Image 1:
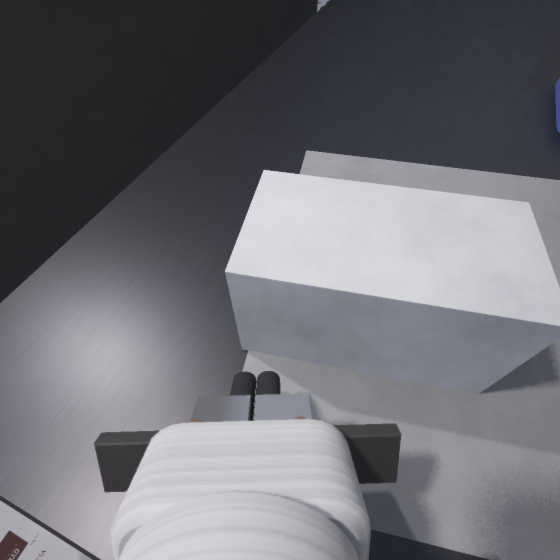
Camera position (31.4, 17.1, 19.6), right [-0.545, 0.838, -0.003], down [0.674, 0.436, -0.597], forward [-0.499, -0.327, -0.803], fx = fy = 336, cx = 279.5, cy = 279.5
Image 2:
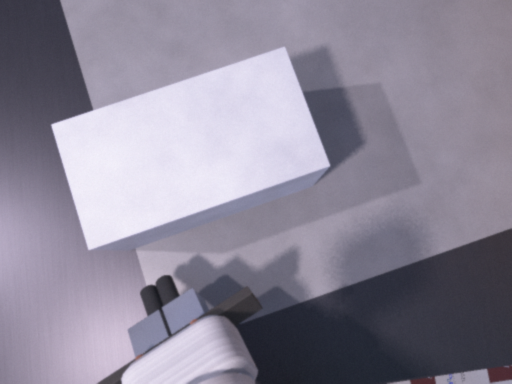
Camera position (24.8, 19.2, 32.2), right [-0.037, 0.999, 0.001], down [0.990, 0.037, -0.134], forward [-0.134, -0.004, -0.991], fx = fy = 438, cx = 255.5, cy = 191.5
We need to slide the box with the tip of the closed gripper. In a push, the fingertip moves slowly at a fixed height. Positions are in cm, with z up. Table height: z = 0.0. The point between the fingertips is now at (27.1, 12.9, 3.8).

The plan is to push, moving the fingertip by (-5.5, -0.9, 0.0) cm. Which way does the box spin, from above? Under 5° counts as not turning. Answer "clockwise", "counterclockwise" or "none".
clockwise
